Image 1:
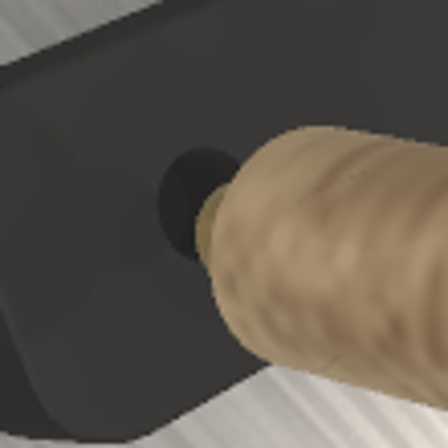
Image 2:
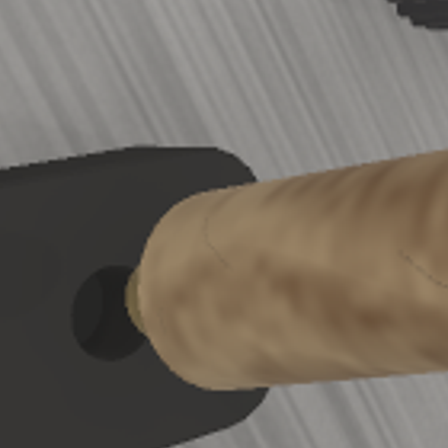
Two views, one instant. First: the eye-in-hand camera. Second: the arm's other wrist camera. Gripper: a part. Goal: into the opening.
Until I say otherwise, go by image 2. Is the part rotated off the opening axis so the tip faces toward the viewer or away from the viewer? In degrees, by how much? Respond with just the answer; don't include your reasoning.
Toward, 1°
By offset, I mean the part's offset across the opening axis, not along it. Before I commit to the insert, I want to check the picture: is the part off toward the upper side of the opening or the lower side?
It's off toward the upper side in the picture.
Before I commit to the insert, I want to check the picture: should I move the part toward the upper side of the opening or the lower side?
Move it toward the lower side in the picture.
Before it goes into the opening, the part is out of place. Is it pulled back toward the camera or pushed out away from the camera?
Pushed out
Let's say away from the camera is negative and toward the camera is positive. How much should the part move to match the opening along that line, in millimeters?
+1.1 mm
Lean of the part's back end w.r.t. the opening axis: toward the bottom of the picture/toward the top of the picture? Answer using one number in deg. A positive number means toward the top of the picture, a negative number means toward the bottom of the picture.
9
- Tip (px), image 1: (238, 230)
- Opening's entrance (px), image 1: (207, 205)
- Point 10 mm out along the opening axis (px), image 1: (288, 201)
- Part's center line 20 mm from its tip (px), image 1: (413, 270)
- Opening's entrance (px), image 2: (114, 312)
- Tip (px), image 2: (160, 297)
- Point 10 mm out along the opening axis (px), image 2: (176, 322)
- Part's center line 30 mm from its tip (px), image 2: (387, 268)
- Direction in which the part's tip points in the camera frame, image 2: [-0.75, 0.17, 0.64]
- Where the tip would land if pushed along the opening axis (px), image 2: (128, 293)
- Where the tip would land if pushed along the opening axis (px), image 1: (196, 232)
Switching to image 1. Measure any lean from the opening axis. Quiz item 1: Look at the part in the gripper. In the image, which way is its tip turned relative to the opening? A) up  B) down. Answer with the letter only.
A
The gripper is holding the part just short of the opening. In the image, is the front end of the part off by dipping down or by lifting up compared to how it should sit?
up
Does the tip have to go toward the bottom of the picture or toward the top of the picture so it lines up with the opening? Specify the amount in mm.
Up, 2.0 mm
